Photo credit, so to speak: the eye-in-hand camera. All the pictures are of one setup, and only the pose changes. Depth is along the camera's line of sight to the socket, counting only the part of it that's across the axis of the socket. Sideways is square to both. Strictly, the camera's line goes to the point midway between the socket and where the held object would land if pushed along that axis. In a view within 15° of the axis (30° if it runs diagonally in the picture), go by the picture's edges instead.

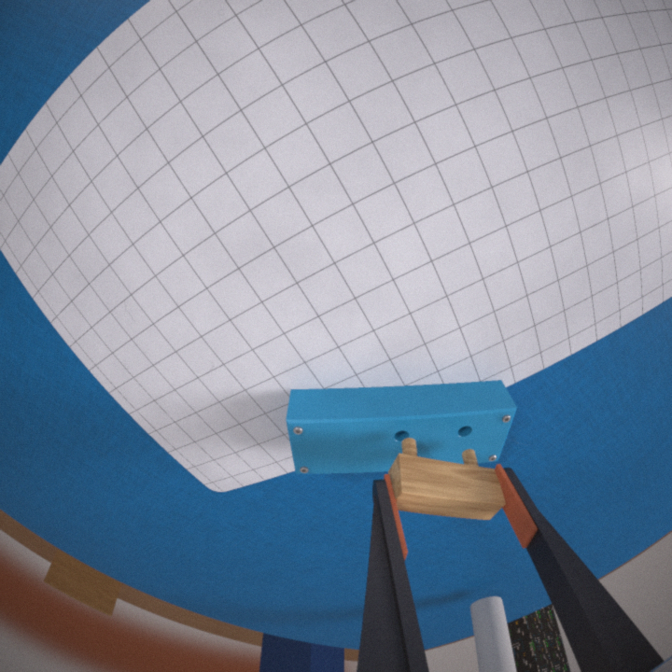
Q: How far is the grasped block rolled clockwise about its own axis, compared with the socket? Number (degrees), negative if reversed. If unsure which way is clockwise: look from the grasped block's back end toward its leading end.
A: 17
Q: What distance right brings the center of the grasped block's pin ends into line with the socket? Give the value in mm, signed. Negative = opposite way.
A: -0.9
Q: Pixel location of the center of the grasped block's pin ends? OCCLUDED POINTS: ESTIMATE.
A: (439, 447)

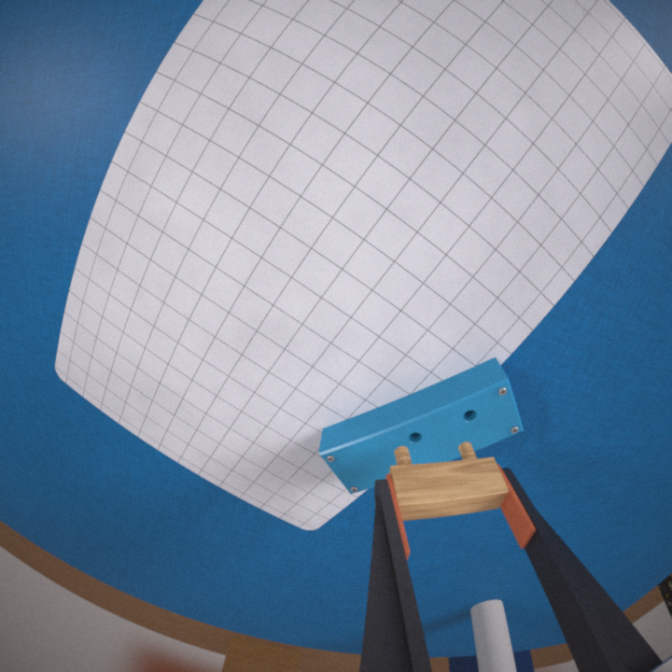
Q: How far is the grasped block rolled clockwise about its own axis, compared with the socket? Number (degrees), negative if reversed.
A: 31
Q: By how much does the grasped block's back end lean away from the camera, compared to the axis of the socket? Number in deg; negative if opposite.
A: 7
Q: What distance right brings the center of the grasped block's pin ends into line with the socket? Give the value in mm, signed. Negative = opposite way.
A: 7.0
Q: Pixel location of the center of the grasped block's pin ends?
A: (433, 448)

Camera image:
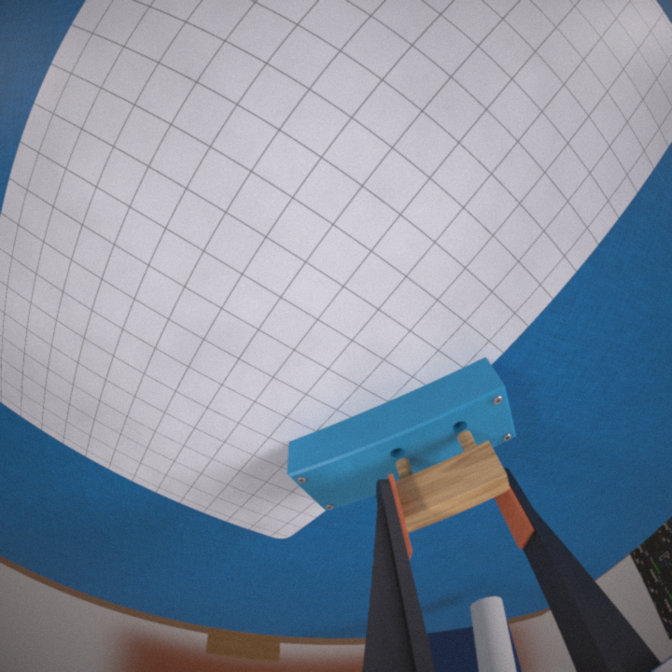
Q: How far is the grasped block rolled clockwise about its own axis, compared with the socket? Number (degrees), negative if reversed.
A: 1
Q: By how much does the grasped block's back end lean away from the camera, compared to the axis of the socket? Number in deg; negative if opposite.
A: -1
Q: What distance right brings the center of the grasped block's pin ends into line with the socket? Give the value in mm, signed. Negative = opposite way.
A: -0.8
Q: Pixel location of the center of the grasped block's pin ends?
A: (432, 448)
